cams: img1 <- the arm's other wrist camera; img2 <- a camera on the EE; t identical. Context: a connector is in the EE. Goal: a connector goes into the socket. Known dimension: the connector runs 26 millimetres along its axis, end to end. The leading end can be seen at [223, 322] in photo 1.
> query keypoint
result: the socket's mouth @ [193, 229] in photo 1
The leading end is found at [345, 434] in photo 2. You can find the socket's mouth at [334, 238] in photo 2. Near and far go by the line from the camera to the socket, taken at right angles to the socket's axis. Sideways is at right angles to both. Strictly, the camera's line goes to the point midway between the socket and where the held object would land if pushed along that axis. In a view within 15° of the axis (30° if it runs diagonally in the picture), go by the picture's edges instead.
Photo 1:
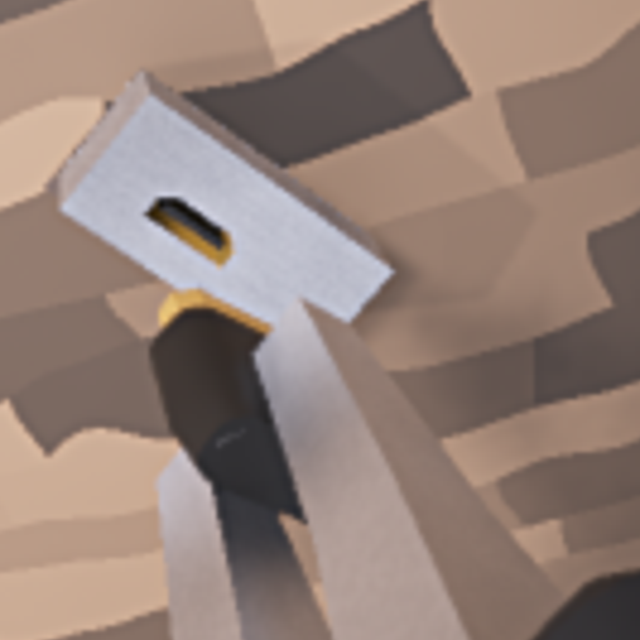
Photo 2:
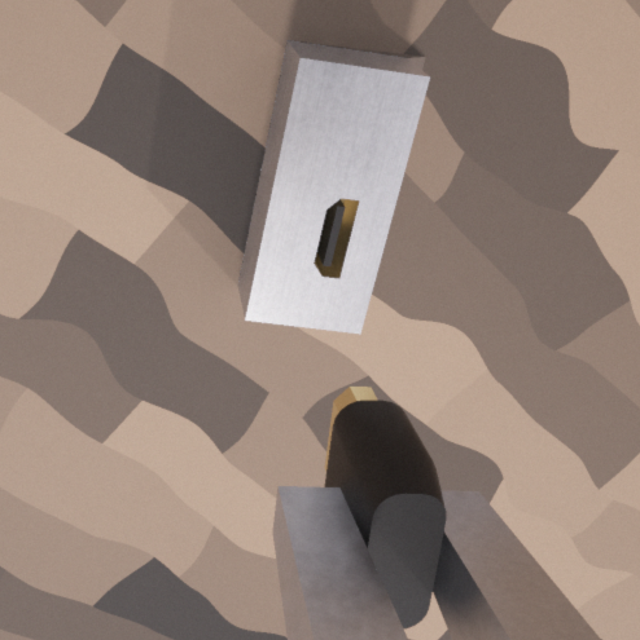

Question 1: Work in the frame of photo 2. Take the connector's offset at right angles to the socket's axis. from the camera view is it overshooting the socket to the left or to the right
to the left
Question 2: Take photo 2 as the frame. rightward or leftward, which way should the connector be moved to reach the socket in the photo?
rightward
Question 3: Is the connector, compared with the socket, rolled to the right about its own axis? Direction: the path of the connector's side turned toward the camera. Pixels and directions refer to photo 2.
no
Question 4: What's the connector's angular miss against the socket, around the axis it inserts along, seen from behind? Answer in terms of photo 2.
5.1 degrees counterclockwise
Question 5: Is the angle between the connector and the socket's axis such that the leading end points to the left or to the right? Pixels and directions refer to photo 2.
left
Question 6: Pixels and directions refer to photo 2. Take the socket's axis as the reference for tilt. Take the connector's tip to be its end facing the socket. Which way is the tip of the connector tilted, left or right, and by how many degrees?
Left, 2.5 degrees
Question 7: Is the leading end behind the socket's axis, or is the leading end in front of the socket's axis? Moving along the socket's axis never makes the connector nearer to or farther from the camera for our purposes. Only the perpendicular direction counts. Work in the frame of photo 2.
behind
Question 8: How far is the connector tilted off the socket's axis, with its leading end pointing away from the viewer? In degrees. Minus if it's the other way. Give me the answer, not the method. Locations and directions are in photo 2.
+4.4
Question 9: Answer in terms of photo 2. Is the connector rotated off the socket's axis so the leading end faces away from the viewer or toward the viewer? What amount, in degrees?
4.4 deg away
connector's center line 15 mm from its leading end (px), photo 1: [256, 401]
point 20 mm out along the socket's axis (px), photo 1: [211, 288]
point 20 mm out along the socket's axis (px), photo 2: [359, 289]
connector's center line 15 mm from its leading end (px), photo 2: [374, 500]
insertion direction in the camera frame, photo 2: [-0.03, -0.43, 0.90]
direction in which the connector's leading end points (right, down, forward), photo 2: [-0.04, -0.35, 0.93]
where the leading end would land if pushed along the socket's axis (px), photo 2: [290, 276]
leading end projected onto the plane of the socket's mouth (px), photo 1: [176, 166]
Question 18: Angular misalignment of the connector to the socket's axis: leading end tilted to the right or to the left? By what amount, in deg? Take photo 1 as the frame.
3.1 deg left
